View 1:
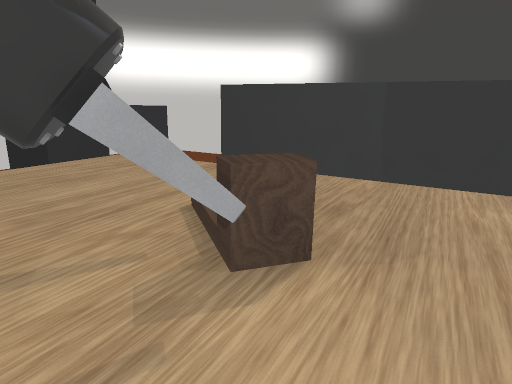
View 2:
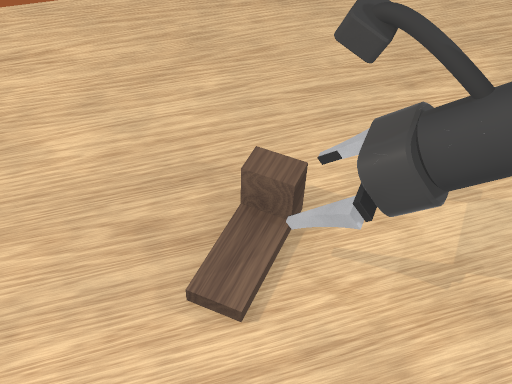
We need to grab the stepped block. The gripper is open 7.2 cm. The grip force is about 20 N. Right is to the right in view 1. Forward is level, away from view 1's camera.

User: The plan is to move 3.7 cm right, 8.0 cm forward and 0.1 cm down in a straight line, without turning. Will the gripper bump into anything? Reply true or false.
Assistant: true
